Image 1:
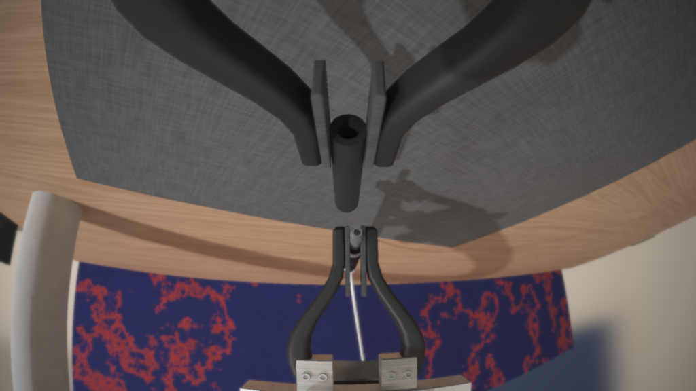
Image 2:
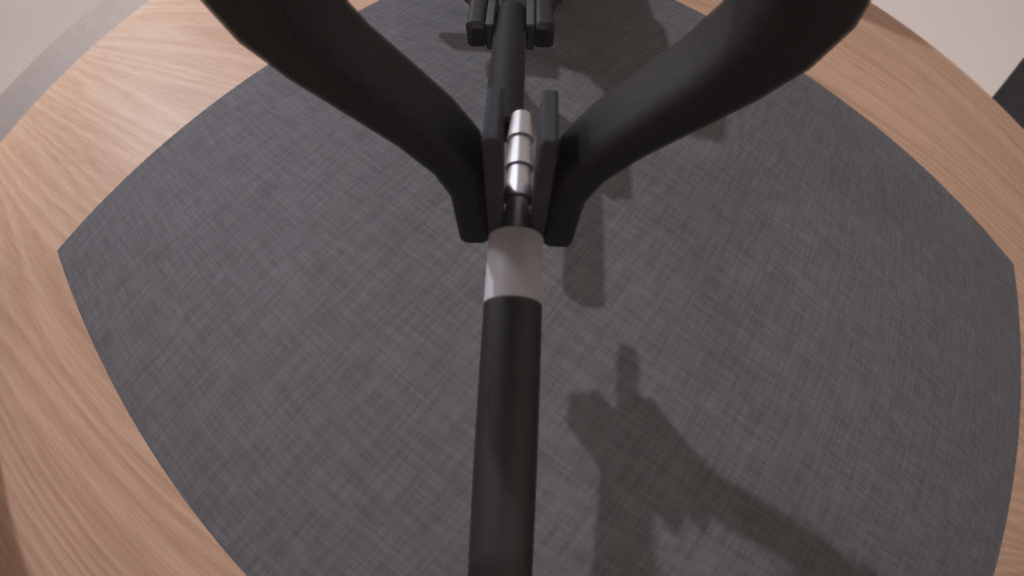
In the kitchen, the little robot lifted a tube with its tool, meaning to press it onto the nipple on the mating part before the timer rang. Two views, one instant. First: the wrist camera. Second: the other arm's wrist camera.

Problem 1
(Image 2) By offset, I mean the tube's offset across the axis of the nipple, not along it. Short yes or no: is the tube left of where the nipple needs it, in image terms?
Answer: Yes
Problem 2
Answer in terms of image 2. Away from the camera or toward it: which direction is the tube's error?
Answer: Away from the camera.
